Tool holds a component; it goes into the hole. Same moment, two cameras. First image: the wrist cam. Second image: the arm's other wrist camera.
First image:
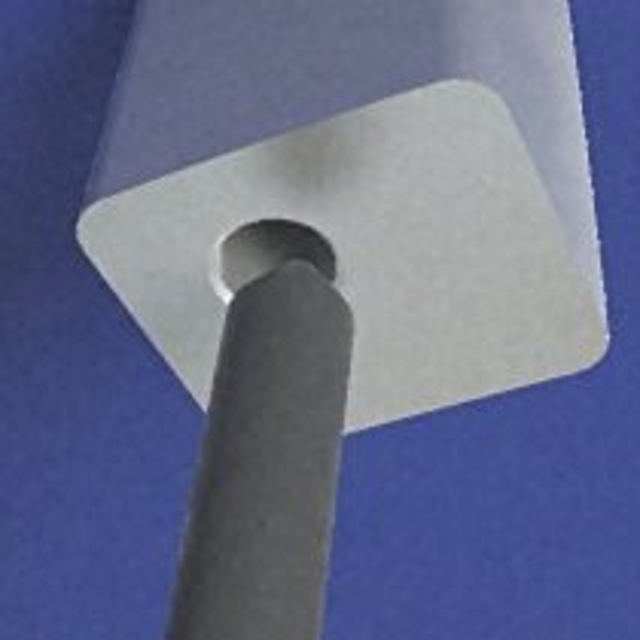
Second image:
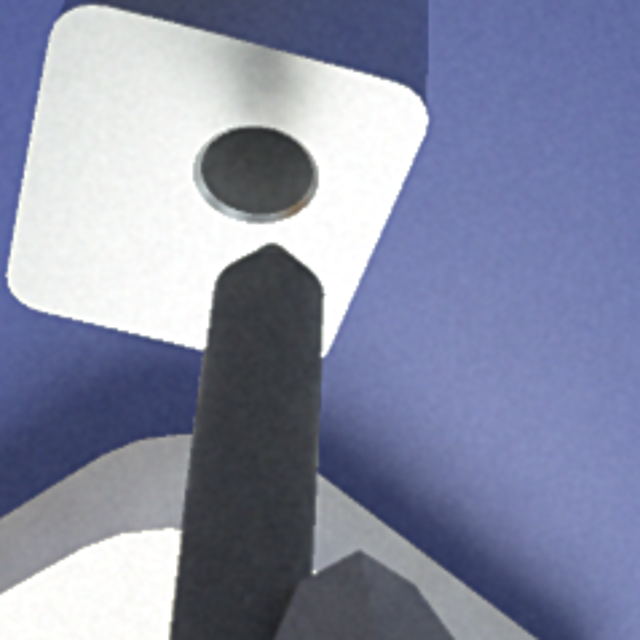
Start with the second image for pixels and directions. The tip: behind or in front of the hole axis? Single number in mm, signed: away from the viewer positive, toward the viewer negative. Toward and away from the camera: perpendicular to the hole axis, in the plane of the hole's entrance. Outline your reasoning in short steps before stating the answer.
The second image: tip at (273, 252), hole at (255, 176)
The first image: tip at (298, 271), hole at (275, 270)
Let g be the gap along the axis, d the offset away from the second image's camera, and s the offset to the right in the second image
s ≈ 2.4 mm
In the second image it looks 6.2 mm out along the axis: 0.62 g + 0.78 d - 0.01 s = 6.2
In the first image it looks -0.2 mm out along the axis: 0.67 g - 0.47 d - 0.58 s = -0.2
Solving: g = 4.7 mm, d = 4.2 mm
So: 4.2
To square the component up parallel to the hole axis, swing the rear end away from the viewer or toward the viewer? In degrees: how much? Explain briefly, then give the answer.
Tip at (273, 252)
30 mm back along its center line: (248, 527)
If it were straight, that would be at (236, 533)
The difference has a component of 7.4 px toward the viewer
At about 8.39 px/mm, that's 7.4 / 8.39 = 0.9 mm
Its rear end leans asin(0.9 / 30) = 2° that way, so its tip points away from the viewer
So: away, 2°
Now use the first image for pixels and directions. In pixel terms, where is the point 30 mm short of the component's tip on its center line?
(249, 590)
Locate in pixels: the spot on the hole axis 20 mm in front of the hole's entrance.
(255, 459)
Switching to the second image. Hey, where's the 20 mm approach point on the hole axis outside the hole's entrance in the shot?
(229, 339)
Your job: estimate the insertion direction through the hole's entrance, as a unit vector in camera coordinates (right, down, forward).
[0.05, -0.81, 0.58]
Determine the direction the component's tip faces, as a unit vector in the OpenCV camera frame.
[0.02, -0.80, 0.60]
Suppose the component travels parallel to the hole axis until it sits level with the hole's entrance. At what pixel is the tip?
(278, 216)
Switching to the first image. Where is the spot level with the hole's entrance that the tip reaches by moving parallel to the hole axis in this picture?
(302, 230)
